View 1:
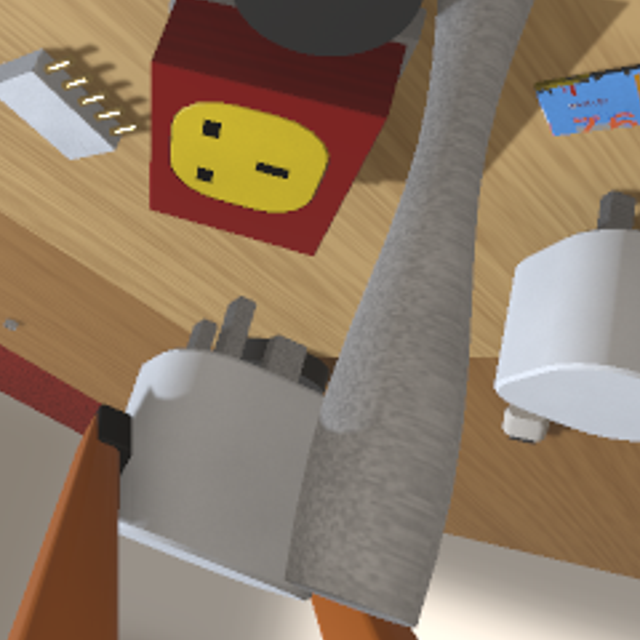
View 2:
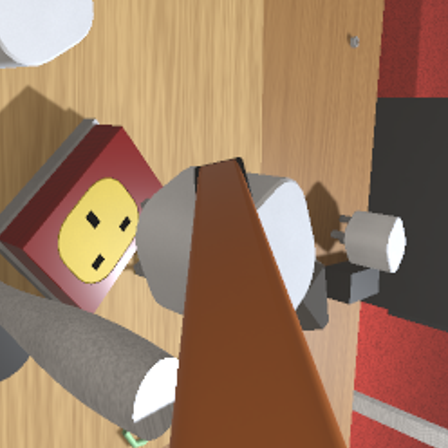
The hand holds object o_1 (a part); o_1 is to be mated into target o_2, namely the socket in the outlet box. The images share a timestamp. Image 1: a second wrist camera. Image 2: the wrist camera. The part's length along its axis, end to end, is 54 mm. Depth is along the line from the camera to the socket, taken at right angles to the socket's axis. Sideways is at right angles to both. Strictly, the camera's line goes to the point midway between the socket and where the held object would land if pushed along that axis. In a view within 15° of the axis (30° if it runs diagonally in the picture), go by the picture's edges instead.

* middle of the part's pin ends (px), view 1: [260, 328]
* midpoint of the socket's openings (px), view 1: [243, 162]
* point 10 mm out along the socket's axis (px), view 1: [232, 195]
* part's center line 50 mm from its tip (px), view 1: [196, 540]
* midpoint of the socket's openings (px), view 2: [101, 230]
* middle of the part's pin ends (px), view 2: [151, 226]
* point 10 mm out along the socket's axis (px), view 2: [116, 234]
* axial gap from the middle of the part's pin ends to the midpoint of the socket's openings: 42 mm
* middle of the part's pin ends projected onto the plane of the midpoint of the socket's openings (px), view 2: [82, 208]
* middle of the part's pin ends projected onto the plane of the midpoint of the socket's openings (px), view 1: [305, 178]

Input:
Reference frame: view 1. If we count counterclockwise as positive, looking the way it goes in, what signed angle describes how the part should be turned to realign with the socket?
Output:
17°

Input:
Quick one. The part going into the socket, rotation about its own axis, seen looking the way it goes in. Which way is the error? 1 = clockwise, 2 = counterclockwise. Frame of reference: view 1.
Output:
1

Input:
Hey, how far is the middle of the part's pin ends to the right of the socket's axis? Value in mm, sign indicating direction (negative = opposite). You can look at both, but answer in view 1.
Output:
16

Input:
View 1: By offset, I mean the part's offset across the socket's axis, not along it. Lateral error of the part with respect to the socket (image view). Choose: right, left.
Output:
Right

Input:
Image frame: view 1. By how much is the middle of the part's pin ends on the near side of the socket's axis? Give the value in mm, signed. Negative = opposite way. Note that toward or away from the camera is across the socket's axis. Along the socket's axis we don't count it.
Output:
0
